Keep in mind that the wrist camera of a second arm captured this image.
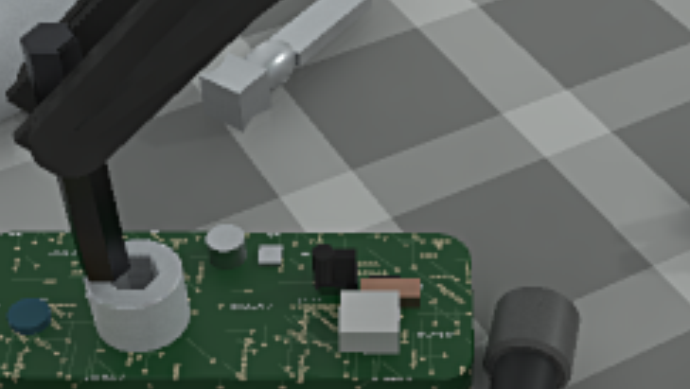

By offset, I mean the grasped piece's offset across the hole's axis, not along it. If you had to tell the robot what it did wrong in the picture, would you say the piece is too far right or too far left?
I'd say it's too far left.
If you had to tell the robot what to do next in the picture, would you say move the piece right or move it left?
I'd say move it right.
